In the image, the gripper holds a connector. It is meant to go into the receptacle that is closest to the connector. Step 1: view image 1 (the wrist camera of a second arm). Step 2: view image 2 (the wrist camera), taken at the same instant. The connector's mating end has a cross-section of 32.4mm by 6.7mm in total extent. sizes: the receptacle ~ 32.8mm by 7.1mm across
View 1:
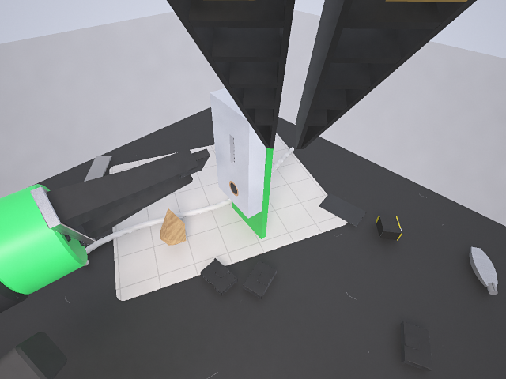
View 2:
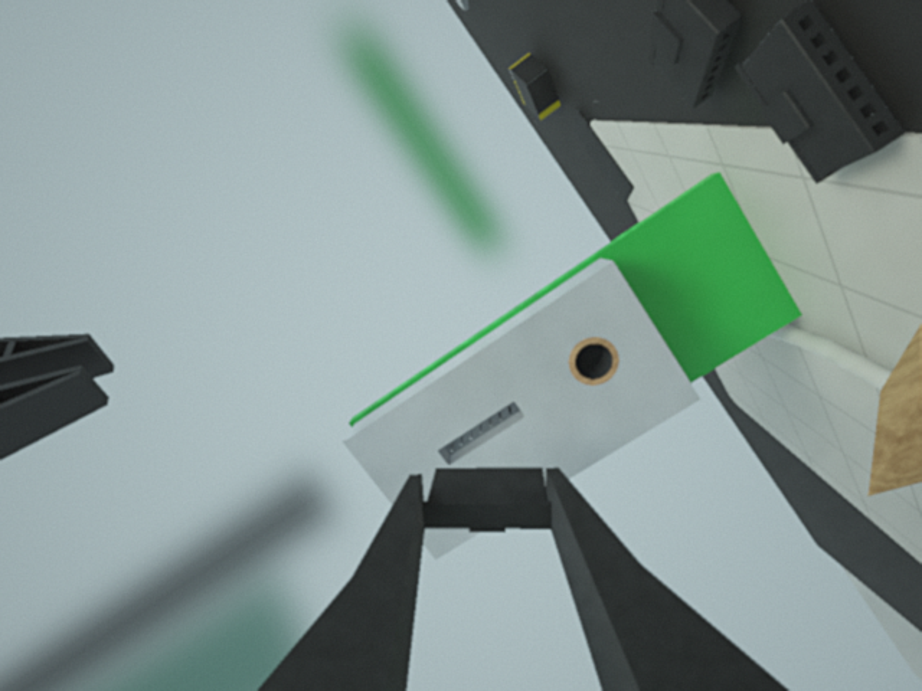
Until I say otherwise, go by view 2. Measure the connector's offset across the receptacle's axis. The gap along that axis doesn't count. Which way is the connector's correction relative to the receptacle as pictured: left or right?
Left
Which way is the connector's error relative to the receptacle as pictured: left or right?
Right
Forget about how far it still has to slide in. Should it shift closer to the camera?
Yes
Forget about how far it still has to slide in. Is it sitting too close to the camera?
No
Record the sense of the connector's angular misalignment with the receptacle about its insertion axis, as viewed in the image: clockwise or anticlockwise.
clockwise
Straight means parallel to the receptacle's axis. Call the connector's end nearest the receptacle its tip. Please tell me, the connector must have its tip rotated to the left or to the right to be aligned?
To the left.
